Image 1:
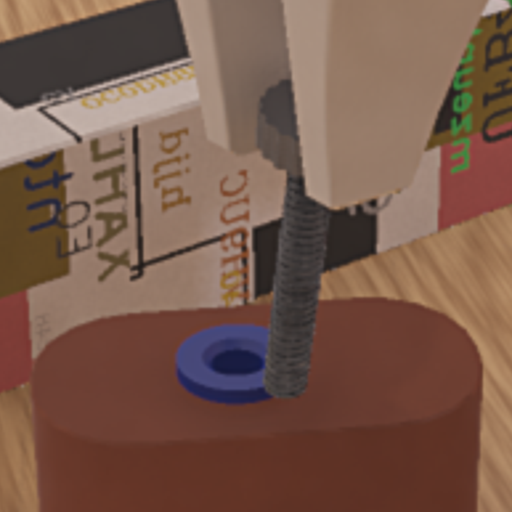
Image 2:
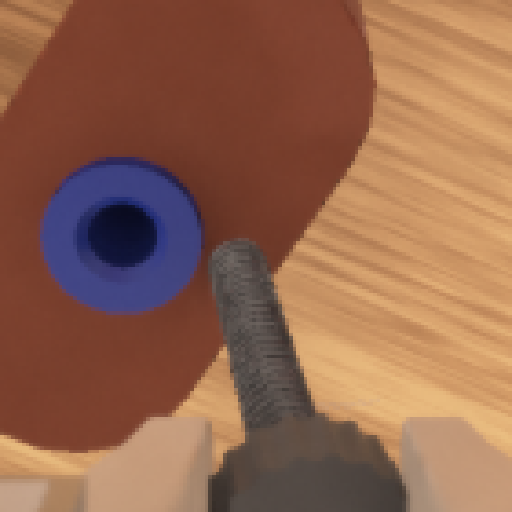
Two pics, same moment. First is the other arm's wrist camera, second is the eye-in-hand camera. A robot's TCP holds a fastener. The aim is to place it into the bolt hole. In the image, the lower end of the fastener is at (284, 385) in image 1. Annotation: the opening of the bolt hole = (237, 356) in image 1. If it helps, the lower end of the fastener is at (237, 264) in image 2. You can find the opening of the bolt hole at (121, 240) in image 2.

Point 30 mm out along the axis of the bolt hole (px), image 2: (52, 436)
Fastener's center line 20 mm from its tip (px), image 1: (302, 242)
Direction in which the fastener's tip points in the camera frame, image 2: [-0.17, -0.27, 0.95]
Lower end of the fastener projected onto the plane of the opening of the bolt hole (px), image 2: (238, 255)
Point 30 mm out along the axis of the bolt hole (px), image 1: (232, 118)
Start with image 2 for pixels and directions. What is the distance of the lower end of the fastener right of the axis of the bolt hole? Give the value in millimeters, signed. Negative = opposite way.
10.0
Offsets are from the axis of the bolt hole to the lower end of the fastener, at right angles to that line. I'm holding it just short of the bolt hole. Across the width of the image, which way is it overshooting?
To the right.
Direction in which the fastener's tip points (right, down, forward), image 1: [-0.12, 0.77, 0.63]
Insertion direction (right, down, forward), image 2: [0.00, -0.25, 0.97]
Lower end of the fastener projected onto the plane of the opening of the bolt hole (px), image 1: (284, 398)
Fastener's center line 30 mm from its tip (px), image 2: (295, 475)
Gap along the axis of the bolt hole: 1.7 mm
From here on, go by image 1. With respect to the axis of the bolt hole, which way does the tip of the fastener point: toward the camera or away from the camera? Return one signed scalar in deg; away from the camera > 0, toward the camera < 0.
8.3
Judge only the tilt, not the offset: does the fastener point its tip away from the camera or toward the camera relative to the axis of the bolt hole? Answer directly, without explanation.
Away
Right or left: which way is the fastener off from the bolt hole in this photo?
It's off to the right.
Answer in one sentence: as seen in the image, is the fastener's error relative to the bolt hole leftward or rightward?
Its error is rightward.
